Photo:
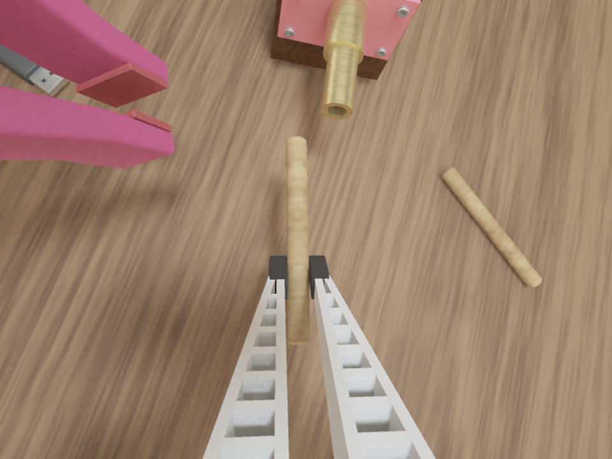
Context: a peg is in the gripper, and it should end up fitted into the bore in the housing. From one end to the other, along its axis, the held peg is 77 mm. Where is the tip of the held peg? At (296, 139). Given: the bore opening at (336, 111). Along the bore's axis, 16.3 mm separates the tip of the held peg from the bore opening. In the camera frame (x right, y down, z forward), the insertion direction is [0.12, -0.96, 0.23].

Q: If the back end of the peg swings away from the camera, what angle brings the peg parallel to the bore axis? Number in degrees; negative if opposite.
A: -3
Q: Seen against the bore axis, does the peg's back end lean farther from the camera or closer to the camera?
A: farther
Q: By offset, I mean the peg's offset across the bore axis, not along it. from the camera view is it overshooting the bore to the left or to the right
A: to the left
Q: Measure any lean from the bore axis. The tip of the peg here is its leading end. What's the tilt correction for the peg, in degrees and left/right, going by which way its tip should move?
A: 8° right
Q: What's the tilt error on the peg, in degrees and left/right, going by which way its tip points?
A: 8° left
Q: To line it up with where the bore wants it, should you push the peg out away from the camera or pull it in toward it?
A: Push out
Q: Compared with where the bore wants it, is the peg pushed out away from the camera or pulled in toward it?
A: Pulled in
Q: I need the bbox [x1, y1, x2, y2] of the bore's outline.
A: [326, 105, 346, 116]
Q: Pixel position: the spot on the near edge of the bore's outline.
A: (337, 106)
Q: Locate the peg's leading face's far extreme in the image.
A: (296, 142)
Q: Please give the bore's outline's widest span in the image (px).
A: 21
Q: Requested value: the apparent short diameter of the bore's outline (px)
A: 11
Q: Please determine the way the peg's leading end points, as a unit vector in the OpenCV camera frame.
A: [-0.02, -0.98, 0.18]
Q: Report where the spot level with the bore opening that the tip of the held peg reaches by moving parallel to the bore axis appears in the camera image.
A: (301, 102)
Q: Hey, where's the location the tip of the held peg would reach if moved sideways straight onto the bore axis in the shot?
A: (332, 148)
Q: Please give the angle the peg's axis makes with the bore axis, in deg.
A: 9
